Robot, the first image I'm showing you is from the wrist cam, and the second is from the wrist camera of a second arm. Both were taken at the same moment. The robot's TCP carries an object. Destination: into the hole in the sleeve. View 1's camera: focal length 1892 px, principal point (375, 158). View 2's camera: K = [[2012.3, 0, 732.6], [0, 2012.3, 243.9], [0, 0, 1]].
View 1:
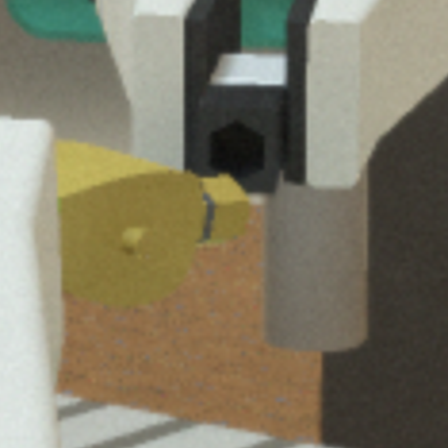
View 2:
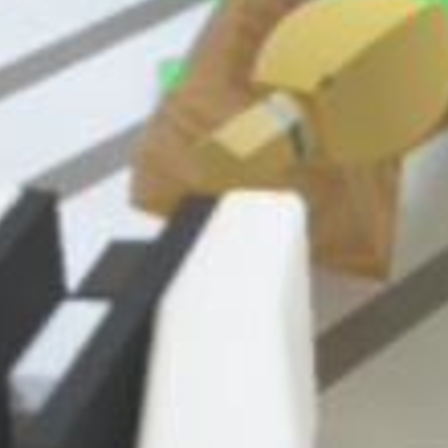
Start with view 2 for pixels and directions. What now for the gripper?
Tilt the object's back end 30° to the left and 11° toward the bottom of the picture, pivoting on its tip. Roll it 6° anticlockwise, as seen from its back end. Move the object 1.3 mm to the right and 1.4 mm toward the bottom of the picture. Then push it straight in.
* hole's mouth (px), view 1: (236, 151)
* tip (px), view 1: (225, 209)
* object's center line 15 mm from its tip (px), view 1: (123, 219)
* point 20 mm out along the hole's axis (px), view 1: (214, 213)
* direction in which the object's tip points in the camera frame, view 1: [0.52, -0.03, 0.85]
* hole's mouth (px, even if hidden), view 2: (170, 296)
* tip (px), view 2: (222, 169)
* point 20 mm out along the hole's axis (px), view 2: (232, 197)
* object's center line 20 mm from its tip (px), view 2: (371, 64)
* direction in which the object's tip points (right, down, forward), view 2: [-0.51, 0.51, -0.70]
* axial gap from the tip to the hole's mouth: 22.9 mm
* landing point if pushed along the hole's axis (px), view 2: (150, 279)
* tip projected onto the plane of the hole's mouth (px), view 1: (249, 139)
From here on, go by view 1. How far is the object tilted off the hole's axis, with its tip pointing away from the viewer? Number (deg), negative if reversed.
3
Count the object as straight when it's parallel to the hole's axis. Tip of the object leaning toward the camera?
No
